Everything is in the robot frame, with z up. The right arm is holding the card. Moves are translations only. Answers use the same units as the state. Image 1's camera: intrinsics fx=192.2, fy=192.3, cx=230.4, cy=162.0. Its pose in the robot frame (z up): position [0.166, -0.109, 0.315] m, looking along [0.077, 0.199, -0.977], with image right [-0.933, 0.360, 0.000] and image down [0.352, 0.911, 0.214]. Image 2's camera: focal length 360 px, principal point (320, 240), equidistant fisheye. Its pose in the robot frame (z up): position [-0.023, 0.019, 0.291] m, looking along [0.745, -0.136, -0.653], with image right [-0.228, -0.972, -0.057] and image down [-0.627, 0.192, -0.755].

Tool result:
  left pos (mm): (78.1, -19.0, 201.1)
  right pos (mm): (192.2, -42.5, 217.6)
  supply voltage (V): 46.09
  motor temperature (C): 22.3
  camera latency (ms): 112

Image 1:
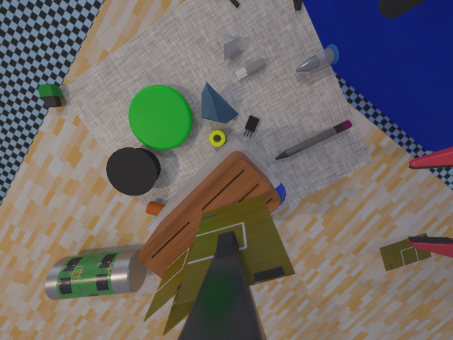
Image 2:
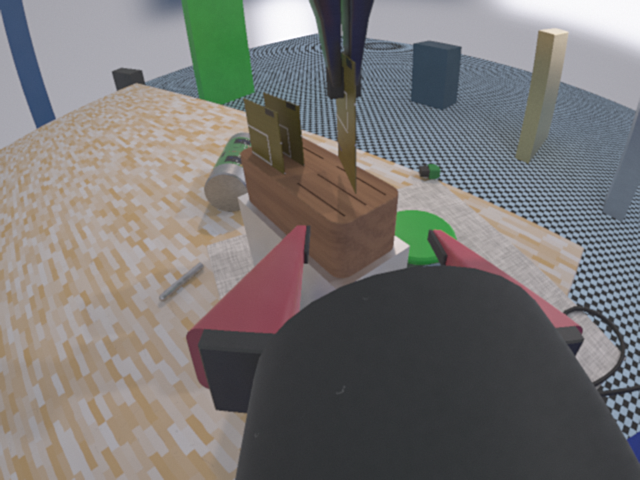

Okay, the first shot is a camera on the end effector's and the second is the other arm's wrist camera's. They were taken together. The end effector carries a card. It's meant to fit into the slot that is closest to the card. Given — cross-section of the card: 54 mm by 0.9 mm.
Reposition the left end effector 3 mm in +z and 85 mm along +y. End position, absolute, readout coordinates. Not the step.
(78.1, 66.0, 204.1)
